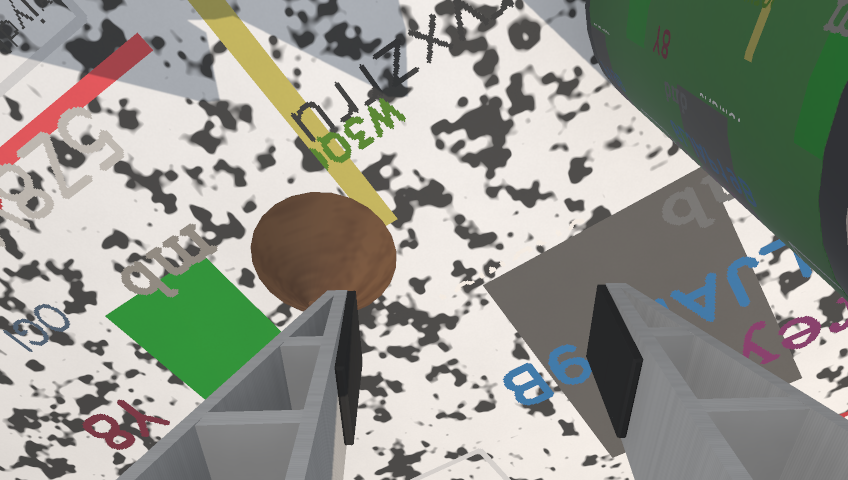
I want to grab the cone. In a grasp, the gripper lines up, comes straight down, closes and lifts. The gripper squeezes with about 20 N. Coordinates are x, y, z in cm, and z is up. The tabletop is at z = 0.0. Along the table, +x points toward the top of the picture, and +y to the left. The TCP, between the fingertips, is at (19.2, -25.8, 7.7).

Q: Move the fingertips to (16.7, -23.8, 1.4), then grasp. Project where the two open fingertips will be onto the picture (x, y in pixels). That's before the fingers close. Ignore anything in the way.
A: (317, 262) and (463, 258)

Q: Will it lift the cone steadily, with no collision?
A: No

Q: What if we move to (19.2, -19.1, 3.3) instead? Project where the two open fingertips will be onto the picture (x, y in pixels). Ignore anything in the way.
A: (113, 222) and (288, 218)

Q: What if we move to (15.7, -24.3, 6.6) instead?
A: (309, 411) and (496, 406)

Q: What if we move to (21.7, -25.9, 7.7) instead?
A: (357, 208) and (618, 202)

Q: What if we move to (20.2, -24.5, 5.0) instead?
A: (312, 218) and (512, 212)

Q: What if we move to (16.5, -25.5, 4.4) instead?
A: (366, 326) and (534, 322)

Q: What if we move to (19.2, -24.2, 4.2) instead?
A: (308, 238) and (491, 234)
